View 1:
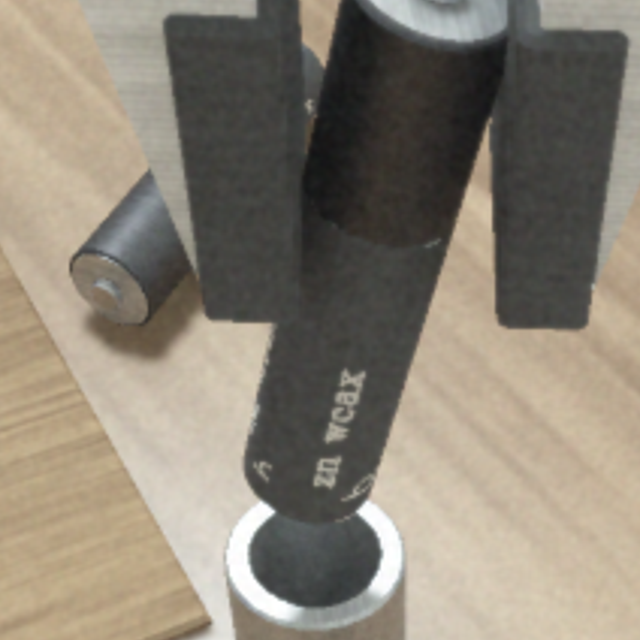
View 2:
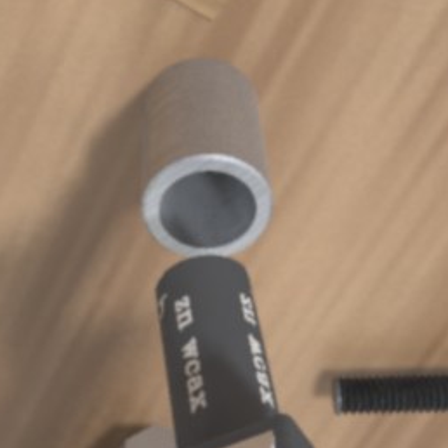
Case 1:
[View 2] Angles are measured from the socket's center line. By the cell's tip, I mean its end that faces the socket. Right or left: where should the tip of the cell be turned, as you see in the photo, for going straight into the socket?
right
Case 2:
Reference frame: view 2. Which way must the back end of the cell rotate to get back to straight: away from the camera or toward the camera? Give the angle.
Toward the camera, 11°
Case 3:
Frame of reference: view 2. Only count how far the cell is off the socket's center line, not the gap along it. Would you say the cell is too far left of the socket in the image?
Yes
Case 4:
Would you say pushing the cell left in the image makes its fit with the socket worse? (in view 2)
Yes
